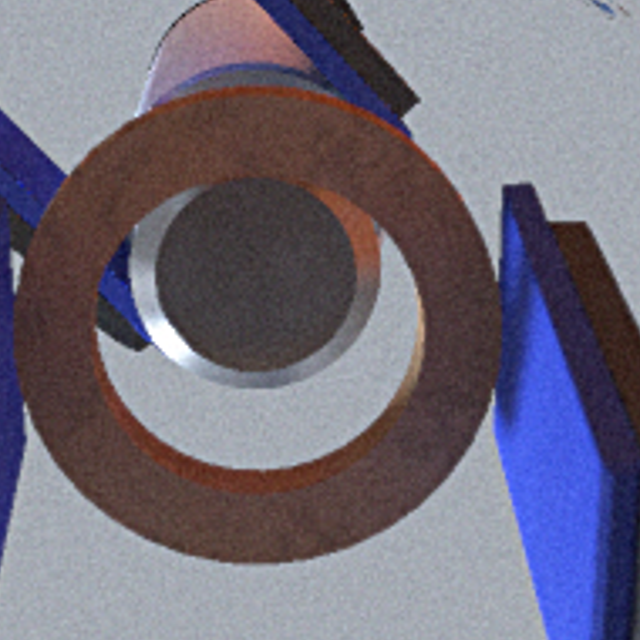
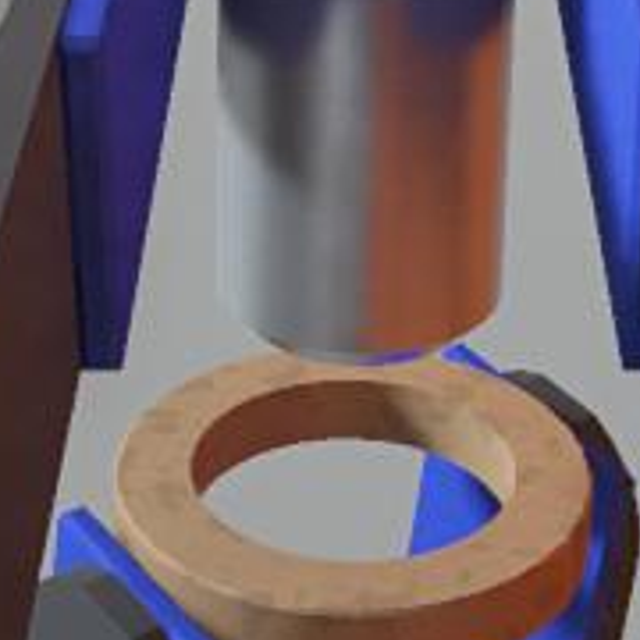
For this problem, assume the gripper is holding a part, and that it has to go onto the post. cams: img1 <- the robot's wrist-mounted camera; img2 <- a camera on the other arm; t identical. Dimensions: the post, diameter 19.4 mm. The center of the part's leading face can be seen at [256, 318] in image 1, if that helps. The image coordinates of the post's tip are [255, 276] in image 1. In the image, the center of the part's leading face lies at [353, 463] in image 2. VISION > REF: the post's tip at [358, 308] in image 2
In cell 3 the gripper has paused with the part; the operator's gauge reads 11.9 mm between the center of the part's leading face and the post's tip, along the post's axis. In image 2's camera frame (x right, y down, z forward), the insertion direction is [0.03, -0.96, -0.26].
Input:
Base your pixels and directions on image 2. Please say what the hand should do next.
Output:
It's lined up and straight, so guide it straight on.

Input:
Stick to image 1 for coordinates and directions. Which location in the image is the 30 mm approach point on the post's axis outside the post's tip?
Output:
[258, 394]

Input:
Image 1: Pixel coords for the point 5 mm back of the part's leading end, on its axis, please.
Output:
[257, 338]

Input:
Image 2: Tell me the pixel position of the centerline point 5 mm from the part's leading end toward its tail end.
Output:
[351, 526]

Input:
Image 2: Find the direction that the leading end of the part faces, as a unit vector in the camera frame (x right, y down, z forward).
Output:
[0.03, -0.96, -0.26]

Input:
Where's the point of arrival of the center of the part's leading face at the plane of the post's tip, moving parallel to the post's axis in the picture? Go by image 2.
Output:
[357, 308]

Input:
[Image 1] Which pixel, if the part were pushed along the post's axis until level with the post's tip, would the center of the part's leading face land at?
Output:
[255, 277]
